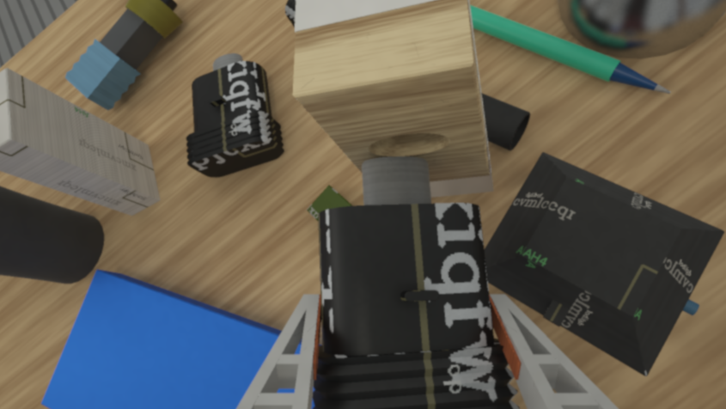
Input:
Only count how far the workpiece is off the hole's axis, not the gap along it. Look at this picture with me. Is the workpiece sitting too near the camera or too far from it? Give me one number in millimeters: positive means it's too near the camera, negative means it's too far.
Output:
-8.8 mm
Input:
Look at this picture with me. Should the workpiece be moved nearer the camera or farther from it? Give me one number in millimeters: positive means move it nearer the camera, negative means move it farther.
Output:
+8.8 mm
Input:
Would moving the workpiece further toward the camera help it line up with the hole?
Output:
Yes
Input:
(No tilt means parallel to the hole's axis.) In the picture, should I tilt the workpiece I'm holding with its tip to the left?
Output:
No
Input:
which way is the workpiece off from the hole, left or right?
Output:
left
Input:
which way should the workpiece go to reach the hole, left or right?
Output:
right
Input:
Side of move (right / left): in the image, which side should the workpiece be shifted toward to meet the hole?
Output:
Right
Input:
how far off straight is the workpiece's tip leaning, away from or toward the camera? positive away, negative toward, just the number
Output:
-7°
